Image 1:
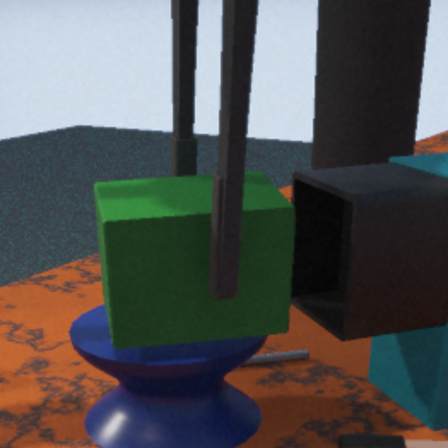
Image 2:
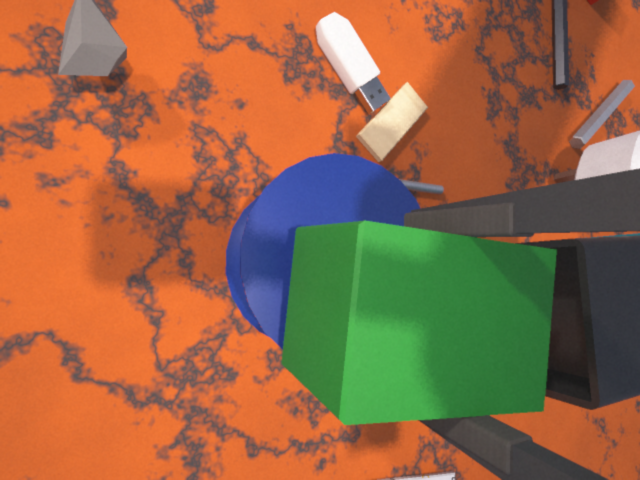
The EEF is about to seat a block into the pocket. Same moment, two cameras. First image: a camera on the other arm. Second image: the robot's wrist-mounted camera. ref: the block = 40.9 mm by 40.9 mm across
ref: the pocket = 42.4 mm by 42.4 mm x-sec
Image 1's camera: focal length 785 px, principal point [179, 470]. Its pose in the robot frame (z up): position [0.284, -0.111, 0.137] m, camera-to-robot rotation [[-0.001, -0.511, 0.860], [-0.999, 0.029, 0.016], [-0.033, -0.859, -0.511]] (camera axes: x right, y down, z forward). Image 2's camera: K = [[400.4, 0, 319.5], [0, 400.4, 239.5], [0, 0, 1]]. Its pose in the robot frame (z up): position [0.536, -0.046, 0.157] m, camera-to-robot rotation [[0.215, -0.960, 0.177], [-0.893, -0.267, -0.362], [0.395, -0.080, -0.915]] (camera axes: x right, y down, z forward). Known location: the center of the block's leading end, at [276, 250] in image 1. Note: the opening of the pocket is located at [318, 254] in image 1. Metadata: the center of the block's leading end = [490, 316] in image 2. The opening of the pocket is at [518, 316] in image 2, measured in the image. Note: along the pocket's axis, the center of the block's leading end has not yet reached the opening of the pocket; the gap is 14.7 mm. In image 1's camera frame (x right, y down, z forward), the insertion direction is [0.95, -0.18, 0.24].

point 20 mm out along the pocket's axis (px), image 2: [470, 323]

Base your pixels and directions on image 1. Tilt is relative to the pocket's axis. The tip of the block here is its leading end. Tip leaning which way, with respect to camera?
Toward the camera.

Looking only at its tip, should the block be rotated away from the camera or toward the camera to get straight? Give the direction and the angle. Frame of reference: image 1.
Away from the camera, 8°
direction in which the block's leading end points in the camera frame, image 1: [0.99, -0.11, 0.11]
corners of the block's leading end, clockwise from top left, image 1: [264, 174], [296, 208], [288, 329], [260, 284]

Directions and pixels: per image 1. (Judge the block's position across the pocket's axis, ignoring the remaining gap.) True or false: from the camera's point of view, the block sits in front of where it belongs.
False

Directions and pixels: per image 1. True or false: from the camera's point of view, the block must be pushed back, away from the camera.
False
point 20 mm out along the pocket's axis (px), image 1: [263, 261]
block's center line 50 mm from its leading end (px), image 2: [341, 307]
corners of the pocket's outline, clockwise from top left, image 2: [465, 253], [576, 246], [591, 402], [474, 368]
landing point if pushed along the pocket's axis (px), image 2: [525, 311]
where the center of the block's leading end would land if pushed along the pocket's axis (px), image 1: [316, 245]
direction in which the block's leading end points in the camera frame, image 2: [0.92, 0.11, 0.38]
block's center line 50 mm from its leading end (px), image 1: [127, 262]

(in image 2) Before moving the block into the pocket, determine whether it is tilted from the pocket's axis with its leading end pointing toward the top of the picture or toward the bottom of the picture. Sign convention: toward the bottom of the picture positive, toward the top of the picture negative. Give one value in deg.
8

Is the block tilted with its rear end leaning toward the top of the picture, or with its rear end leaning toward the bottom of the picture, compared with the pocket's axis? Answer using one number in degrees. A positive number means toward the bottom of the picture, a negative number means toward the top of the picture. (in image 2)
-8
